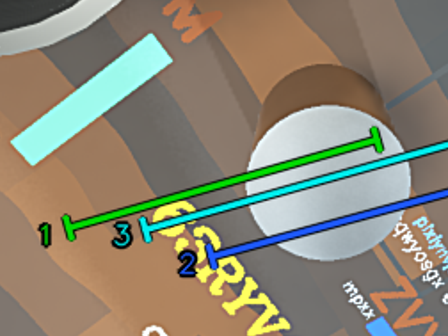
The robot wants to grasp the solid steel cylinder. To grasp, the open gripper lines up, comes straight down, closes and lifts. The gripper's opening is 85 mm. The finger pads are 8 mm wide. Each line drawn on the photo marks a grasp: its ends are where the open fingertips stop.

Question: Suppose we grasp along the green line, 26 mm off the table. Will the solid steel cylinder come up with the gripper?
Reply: No
